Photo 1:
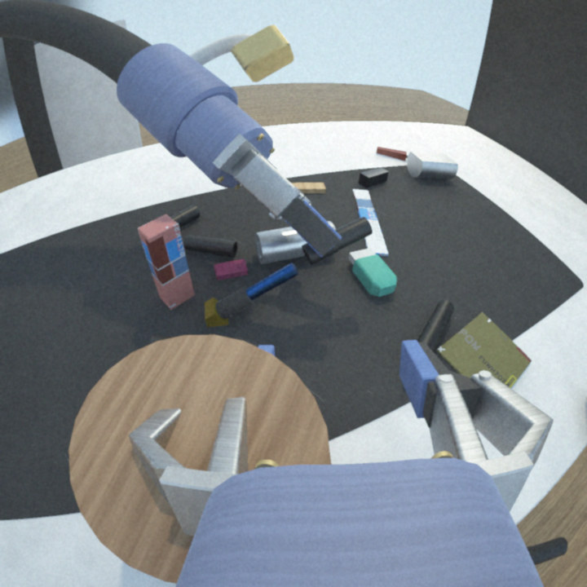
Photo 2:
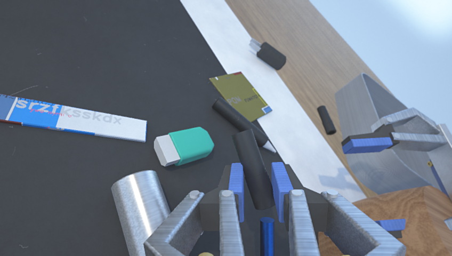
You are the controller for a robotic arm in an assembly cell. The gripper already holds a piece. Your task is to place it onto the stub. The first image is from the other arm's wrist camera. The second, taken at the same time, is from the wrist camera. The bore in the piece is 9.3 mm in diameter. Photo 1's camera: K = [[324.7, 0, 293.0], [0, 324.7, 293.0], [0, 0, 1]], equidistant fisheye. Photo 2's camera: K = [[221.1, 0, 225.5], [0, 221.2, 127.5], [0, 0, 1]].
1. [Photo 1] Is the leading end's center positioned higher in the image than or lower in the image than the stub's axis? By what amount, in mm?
Higher, 4.1 mm
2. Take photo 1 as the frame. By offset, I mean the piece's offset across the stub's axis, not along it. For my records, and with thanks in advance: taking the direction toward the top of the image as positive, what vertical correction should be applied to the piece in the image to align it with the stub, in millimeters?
-4.1 mm
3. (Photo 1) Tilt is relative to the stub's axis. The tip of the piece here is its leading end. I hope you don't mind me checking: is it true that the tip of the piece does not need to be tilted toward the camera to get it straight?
Yes
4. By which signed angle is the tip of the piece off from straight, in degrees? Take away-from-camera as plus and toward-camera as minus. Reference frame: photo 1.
-19°
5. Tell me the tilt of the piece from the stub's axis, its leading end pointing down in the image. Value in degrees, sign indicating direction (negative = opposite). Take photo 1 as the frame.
-3
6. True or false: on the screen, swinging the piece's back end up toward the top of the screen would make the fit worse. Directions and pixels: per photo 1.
False
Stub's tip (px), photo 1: [295, 268]
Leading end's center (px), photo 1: [306, 255]
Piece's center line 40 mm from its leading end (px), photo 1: [359, 229]
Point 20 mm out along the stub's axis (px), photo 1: [321, 254]
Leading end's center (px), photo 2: [266, 204]
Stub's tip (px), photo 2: [267, 219]
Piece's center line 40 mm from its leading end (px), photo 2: [244, 142]
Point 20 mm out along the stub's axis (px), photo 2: [267, 187]
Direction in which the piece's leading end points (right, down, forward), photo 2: [0.32, 0.95, -0.07]
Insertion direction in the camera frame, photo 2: [0.00, 1.00, 0.01]
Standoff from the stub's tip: 10.8 mm
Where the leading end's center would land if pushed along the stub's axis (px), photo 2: [266, 222]
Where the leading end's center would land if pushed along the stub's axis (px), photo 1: [292, 263]
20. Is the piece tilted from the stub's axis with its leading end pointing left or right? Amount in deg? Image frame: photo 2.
Right, 19°
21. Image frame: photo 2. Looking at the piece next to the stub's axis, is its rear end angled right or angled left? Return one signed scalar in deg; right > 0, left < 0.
-19
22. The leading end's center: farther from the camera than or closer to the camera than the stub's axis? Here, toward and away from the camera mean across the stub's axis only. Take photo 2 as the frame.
Closer
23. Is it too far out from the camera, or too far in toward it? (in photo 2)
Too far in toward the camera, 4.1 mm.
